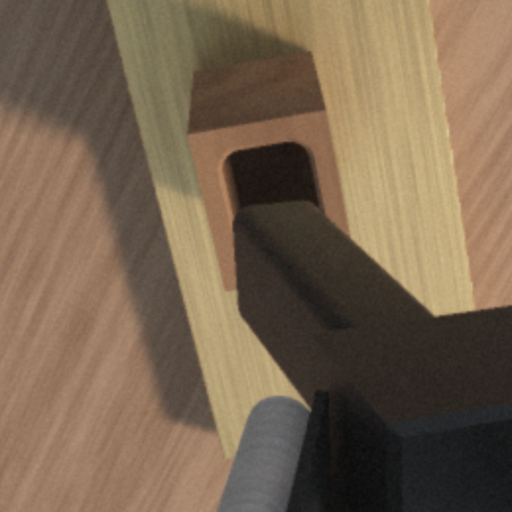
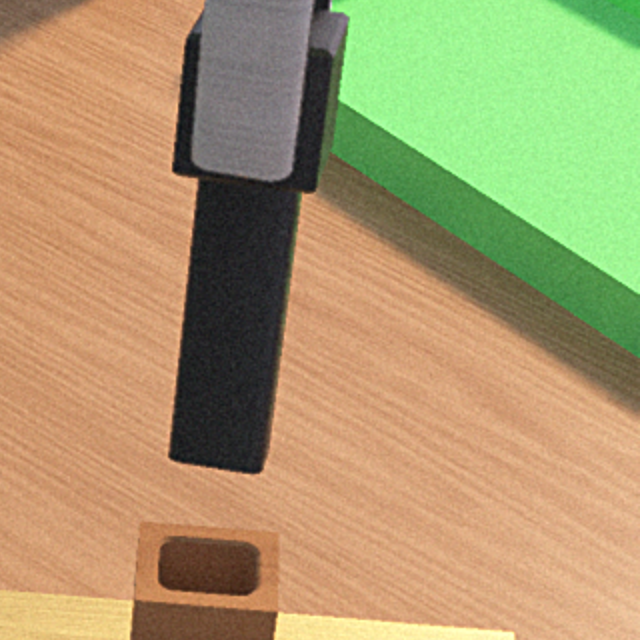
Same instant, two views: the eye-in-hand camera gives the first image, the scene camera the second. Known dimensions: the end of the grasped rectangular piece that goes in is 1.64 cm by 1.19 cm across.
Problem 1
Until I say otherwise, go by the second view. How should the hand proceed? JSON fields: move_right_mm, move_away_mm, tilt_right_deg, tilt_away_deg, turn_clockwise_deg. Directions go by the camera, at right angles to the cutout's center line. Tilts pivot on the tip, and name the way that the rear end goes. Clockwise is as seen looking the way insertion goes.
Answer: {"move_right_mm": 0.3, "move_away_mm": 0.2, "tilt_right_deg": 0, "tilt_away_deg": -14, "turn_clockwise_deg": -9}

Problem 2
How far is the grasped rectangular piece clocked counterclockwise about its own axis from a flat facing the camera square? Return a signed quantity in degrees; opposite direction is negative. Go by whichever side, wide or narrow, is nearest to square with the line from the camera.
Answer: -6
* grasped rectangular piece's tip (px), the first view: (278, 262)
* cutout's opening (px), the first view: (274, 203)
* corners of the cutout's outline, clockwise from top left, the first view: (218, 155), (305, 139), (327, 249), (244, 264)
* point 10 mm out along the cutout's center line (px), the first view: (276, 224)
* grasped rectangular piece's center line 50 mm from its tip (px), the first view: (409, 408)
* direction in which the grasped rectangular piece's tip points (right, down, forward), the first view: [-0.39, -0.41, 0.82]
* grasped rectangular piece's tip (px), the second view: (218, 453)
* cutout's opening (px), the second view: (207, 565)
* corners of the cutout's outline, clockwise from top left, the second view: (160, 536), (257, 544), (256, 595), (157, 586)
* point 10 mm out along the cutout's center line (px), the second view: (212, 524)
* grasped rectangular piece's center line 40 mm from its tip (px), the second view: (244, 236)
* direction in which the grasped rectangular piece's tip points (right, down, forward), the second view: [-0.05, 0.89, 0.46]
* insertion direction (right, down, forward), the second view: [0.00, 0.75, 0.66]
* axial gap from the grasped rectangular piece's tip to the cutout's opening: 26.6 mm
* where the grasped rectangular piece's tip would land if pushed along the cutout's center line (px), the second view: (205, 566)
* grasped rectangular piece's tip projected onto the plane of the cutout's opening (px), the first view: (272, 201)
